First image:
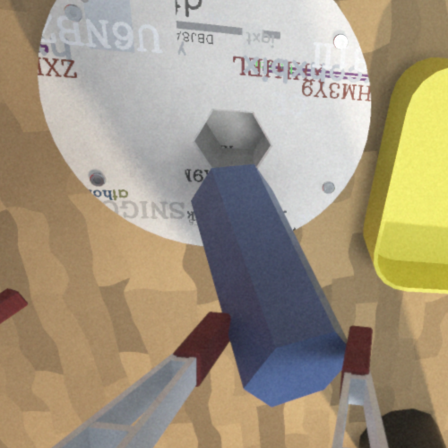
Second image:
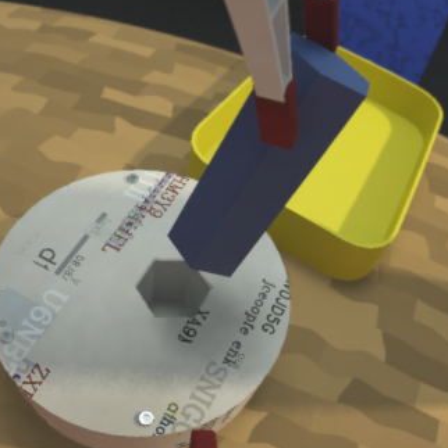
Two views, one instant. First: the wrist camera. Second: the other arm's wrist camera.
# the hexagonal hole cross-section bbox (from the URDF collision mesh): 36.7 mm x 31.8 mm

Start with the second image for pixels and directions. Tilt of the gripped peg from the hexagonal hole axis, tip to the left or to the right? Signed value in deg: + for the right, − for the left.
-17
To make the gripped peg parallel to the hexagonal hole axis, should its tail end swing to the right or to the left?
Left
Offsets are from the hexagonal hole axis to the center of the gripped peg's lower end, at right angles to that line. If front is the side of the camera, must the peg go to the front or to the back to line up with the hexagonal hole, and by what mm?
To the back, 0.9 mm.
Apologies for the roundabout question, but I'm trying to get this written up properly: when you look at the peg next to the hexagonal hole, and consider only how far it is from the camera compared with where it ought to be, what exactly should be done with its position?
Move it farther from the camera
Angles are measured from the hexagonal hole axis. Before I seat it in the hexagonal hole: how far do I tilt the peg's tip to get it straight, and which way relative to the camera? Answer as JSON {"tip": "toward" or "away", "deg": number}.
{"tip": "away", "deg": 12}
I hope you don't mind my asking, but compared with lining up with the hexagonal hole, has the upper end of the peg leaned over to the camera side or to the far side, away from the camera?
Far side
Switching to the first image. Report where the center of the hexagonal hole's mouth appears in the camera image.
[233, 143]
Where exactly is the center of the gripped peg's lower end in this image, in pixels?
[233, 195]
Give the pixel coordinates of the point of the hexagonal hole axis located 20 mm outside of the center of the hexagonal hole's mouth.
[230, 156]
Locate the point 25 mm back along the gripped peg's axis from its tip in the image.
[247, 231]
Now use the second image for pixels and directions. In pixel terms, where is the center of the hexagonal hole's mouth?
[173, 286]
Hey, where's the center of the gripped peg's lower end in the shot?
[206, 244]
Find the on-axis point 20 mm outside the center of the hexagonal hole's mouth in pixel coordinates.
[176, 264]
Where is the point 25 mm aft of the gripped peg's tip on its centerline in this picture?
[234, 203]
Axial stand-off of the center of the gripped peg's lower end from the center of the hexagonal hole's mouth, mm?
40.0 mm
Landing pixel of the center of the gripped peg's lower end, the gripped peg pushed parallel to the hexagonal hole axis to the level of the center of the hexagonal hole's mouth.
[195, 292]
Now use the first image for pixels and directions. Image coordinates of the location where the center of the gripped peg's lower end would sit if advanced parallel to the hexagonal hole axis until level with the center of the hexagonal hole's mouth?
[239, 164]
